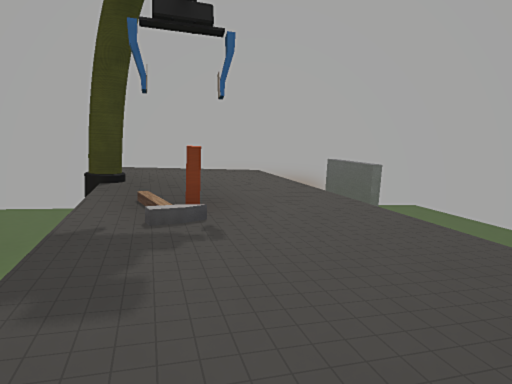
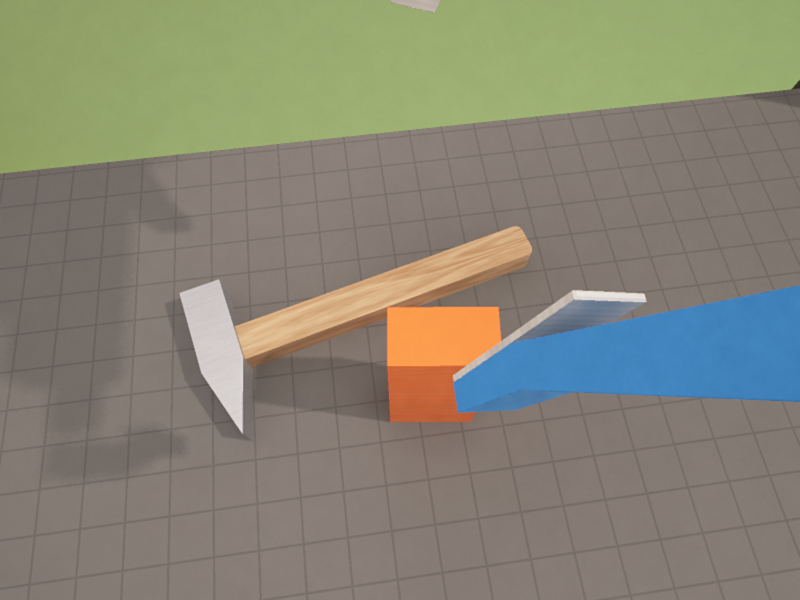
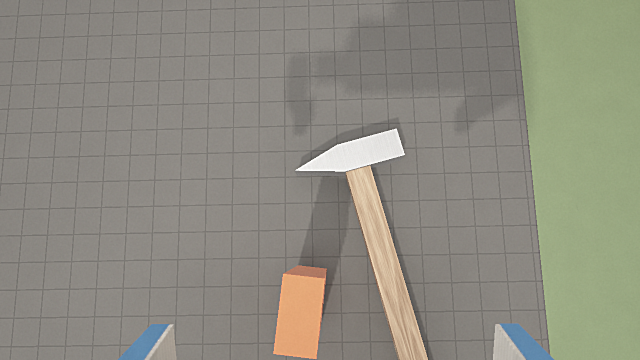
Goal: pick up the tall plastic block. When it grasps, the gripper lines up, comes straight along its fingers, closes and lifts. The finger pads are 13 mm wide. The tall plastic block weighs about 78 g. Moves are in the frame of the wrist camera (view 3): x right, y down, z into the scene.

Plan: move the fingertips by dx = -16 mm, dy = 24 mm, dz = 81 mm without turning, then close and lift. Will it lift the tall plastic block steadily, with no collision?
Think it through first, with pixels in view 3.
Open fingertips: (197, 327) and (398, 327)
Their height above the table: 91 mm
Way in: clear.
The fingers overlap it by 9 mm from their tips.
Width at the pads: 23 mm
Once gripped, the pads press on it head-on.
Weight: about 78 g
Center of mass: (305, 303)
The pads can hold that.
Answer: Yes
